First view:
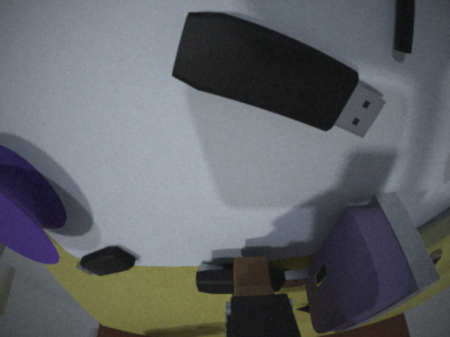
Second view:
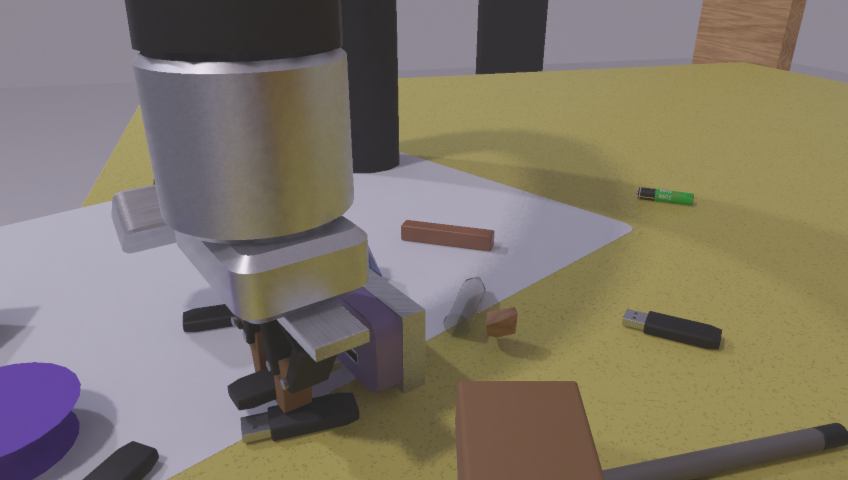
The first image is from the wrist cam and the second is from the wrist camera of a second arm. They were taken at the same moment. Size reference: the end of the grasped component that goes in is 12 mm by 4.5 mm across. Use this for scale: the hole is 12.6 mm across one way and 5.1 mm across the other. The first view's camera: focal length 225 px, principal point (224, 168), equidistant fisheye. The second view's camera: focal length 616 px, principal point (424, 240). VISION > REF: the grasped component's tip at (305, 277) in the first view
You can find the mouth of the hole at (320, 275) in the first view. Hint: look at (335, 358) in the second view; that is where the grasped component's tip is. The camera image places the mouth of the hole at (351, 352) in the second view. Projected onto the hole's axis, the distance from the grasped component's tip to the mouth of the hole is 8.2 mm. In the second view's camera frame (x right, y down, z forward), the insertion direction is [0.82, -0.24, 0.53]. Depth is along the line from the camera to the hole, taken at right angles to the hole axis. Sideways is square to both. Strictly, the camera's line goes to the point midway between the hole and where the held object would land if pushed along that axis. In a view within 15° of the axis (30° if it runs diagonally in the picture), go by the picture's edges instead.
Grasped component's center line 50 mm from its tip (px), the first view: (198, 281)
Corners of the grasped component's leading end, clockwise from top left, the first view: (308, 268), (310, 277), (302, 286), (301, 278)
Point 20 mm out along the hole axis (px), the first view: (281, 280)
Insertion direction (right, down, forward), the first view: [1.00, 0.00, 0.01]
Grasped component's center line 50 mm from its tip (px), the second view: (233, 397)
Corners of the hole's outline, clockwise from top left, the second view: (344, 342), (357, 354), (357, 363), (344, 351)
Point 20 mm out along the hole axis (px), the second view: (313, 367)
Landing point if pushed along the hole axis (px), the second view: (350, 352)
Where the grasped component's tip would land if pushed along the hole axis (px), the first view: (321, 275)

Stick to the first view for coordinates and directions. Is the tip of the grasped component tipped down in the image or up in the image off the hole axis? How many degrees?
0°
